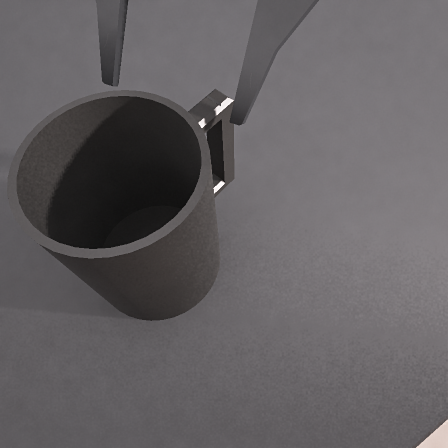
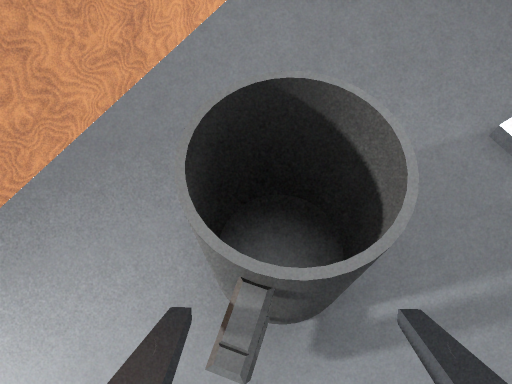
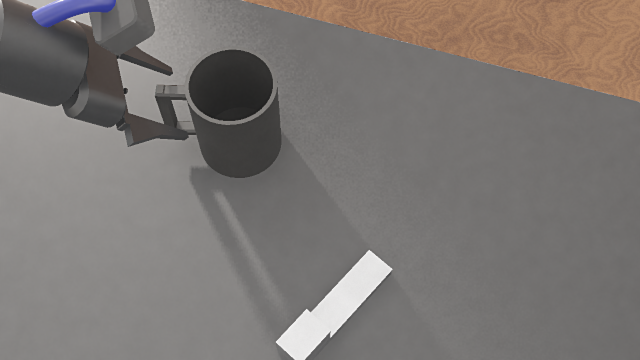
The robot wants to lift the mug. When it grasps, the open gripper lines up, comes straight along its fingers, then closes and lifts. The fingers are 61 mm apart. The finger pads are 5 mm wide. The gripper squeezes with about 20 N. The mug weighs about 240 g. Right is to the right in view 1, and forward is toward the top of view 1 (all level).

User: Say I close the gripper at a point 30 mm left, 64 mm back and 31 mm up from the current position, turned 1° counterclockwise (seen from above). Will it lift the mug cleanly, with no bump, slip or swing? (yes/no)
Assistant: no
